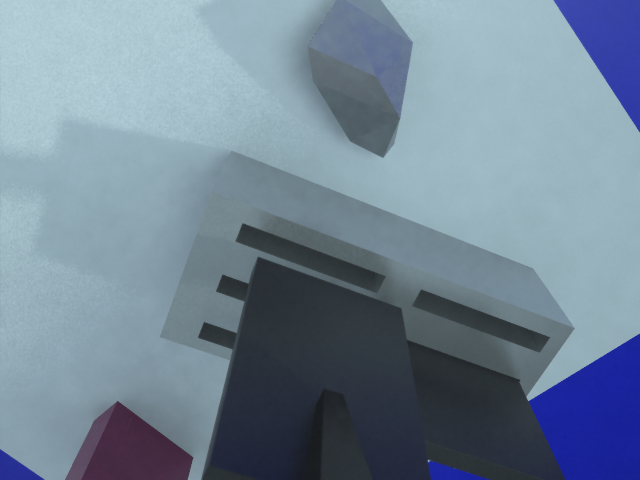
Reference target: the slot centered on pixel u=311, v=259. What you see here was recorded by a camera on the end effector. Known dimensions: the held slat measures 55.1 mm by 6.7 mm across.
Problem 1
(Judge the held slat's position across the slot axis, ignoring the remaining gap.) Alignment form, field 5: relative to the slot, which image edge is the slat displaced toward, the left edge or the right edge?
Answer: Right edge
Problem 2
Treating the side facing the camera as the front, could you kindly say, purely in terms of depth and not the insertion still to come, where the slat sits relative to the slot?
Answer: Behind it
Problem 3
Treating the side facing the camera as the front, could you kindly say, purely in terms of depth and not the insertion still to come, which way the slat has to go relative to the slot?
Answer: Toward the front
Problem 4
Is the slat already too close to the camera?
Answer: No
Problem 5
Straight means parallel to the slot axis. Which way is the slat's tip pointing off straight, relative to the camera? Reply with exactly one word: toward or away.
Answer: toward
